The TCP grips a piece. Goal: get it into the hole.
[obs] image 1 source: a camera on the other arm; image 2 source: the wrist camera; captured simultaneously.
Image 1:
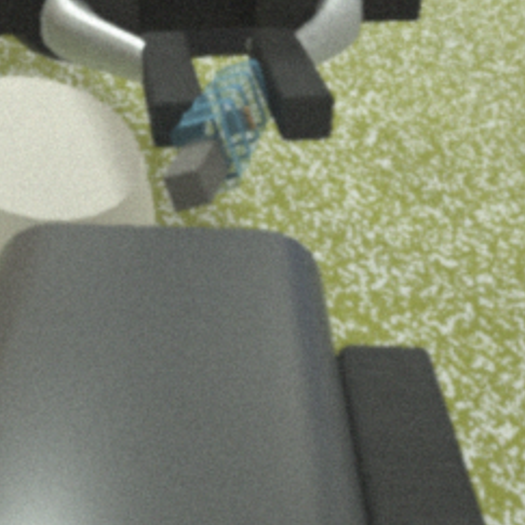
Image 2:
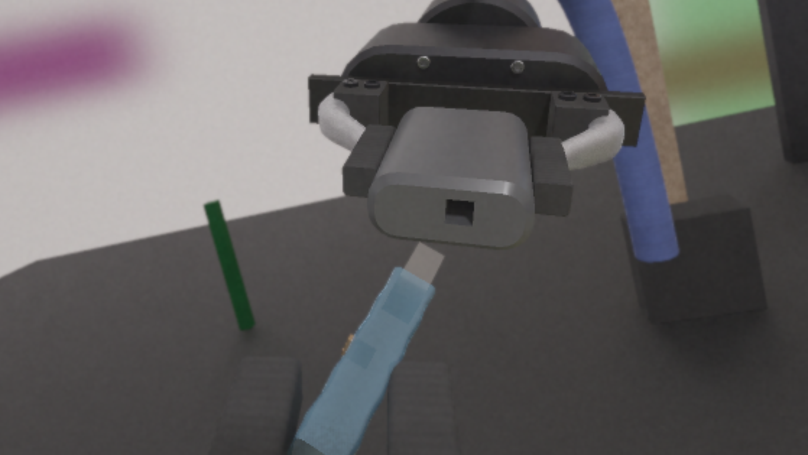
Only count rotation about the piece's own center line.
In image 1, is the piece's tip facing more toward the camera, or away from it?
Toward
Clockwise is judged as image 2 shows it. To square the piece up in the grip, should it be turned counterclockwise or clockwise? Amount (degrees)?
19° counterclockwise
